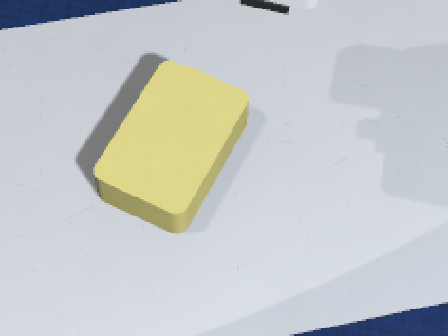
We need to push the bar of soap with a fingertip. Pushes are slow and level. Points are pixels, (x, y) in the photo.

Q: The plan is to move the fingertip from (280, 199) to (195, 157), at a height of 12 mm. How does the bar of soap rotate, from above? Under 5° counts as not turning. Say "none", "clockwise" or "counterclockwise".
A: none
